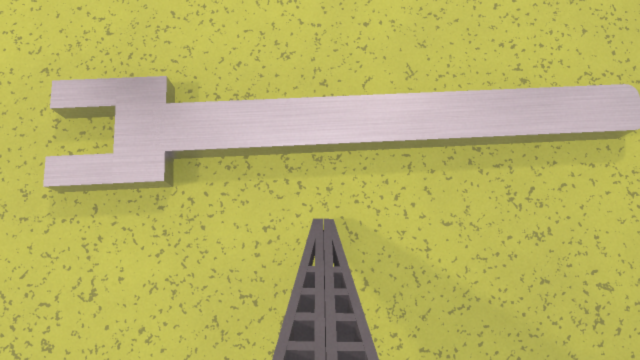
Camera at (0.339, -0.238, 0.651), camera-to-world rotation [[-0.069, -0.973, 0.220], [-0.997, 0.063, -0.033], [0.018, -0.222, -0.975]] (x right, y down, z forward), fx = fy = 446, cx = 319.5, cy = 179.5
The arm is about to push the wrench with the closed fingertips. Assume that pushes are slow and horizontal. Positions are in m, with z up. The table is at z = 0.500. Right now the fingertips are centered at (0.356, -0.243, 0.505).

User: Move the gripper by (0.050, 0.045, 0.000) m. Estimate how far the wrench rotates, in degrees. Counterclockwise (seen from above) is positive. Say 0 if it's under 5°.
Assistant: -12
